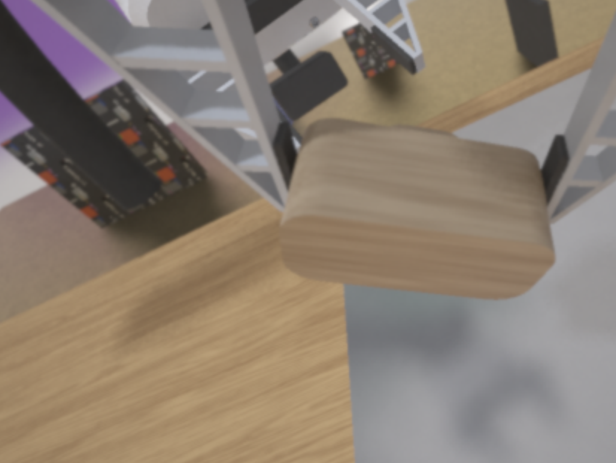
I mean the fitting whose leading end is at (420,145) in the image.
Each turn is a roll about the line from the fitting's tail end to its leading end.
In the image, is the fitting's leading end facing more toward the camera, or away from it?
away
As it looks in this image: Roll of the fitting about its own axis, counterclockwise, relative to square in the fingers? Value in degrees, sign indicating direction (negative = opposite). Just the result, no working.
-9
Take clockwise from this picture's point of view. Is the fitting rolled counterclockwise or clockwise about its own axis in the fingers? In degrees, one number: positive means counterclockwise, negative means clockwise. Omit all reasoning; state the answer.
-9
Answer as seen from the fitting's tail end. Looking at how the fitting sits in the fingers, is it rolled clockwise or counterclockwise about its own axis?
clockwise
